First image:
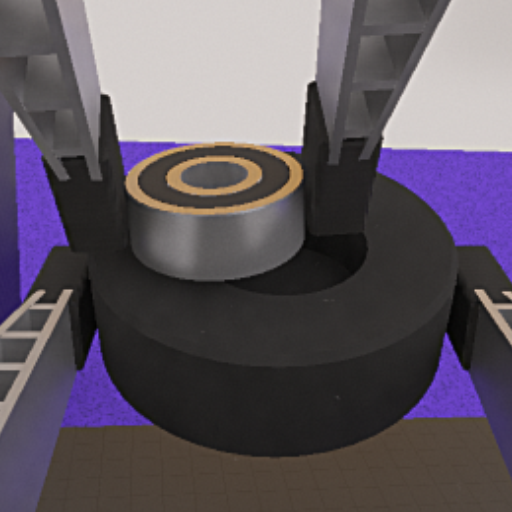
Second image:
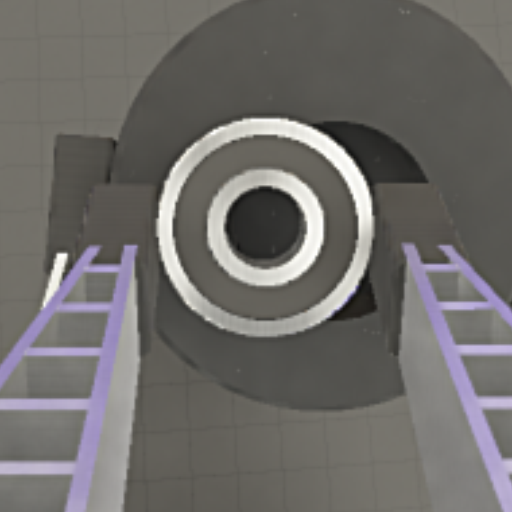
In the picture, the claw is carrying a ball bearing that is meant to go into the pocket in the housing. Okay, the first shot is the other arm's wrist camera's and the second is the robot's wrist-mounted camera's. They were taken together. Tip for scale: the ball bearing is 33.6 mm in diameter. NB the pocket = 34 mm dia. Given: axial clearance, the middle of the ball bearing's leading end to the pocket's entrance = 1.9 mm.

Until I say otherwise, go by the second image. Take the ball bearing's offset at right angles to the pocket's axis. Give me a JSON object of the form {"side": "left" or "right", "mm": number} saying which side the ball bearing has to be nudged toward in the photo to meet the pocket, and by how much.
{"side": "right", "mm": 12.3}

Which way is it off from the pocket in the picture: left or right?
Left

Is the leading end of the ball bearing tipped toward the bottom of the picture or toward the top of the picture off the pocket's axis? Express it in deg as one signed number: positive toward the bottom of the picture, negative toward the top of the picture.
5.8

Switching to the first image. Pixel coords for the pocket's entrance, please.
x=280, y=241

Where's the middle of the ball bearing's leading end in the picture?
x=218, y=235

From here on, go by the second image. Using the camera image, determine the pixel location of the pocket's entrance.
x=335, y=221

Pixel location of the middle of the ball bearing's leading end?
x=262, y=222

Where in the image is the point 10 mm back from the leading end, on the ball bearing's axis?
x=264, y=226

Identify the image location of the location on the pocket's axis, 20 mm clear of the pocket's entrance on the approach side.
x=353, y=243

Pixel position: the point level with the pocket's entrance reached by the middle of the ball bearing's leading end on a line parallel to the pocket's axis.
x=262, y=220

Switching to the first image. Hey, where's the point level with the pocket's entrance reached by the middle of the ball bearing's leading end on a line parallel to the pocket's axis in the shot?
x=218, y=243

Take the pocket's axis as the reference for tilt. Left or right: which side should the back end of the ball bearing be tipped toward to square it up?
Right

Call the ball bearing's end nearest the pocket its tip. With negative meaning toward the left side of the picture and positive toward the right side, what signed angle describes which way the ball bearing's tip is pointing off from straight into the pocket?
+2.2°
